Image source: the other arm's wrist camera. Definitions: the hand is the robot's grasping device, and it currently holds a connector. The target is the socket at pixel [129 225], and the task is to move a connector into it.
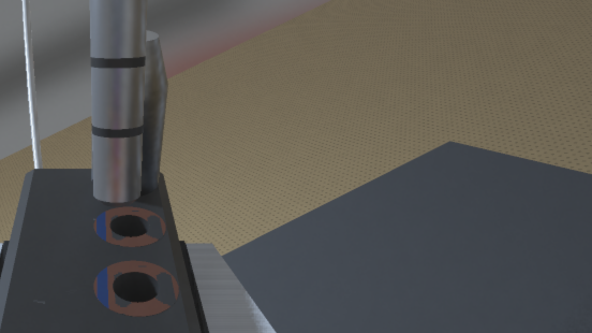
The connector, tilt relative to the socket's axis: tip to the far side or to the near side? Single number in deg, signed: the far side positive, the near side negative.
-10
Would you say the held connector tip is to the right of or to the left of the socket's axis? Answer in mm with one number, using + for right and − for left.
-2
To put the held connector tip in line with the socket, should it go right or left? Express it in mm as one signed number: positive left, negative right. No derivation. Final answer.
-2
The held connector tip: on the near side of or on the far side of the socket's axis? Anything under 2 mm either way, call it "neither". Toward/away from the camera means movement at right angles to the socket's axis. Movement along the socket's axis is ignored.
near side
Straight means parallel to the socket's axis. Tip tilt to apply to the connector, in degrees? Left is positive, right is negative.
+2°
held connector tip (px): [116, 201]
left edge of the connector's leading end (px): [100, 200]
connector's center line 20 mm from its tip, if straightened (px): [122, 35]
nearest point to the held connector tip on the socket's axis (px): [133, 170]
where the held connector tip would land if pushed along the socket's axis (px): [114, 259]
